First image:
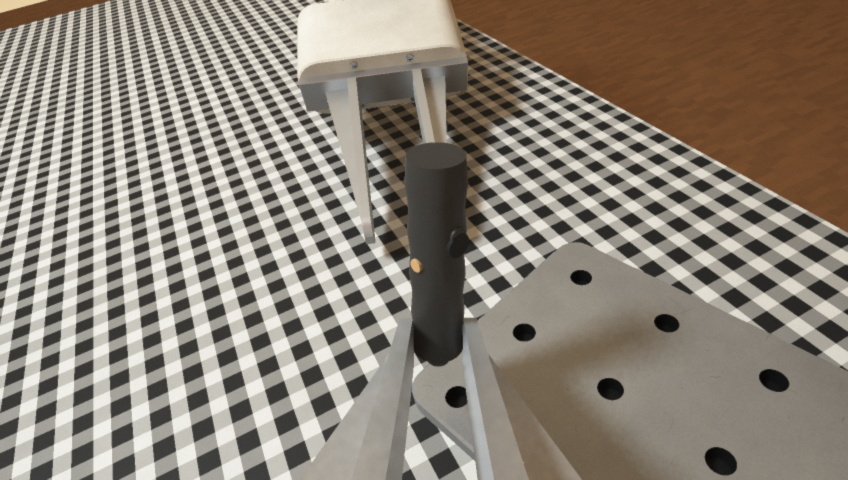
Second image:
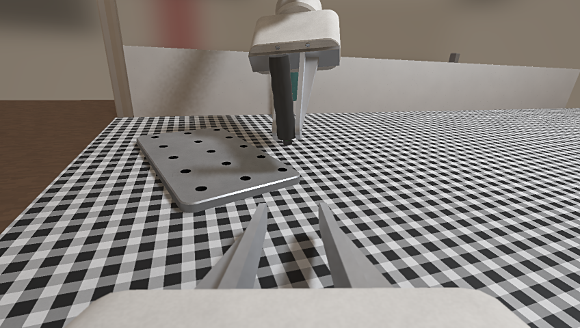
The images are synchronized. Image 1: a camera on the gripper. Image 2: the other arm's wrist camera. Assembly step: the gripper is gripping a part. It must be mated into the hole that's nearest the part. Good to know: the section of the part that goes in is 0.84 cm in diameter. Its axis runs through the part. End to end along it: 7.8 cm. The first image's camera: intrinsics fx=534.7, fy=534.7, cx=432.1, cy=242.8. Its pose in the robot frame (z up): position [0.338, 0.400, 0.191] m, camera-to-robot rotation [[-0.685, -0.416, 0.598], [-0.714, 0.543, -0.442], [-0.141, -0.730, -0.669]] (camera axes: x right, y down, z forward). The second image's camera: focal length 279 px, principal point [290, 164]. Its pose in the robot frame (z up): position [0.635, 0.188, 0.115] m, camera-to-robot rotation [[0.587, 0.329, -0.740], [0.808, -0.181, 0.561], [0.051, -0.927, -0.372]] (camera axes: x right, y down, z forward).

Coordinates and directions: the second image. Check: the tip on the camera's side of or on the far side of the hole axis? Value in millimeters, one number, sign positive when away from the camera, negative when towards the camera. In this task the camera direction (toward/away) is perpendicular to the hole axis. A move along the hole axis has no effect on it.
0.1
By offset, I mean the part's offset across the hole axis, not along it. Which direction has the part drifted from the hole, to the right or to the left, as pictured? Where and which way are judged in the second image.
It has drifted to the right.
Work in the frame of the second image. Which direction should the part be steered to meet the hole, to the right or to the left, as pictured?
It should be steered to the left.
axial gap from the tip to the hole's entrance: 26.9 mm
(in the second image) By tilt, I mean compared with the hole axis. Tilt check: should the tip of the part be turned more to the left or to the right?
left
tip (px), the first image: [438, 358]
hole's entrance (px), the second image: [282, 169]
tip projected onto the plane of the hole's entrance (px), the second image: [286, 169]
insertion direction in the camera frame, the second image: [-0.05, 0.93, 0.37]
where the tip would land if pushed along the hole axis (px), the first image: [447, 398]
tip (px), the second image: [287, 143]
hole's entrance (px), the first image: [457, 396]
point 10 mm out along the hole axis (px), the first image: [454, 382]
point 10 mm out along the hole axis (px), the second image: [282, 160]
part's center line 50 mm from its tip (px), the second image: [282, 90]
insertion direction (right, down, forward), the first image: [0.14, 0.73, 0.67]
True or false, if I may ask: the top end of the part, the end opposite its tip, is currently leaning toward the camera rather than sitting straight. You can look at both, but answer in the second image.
True
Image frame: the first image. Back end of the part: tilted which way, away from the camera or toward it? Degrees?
Away from the camera, 6°
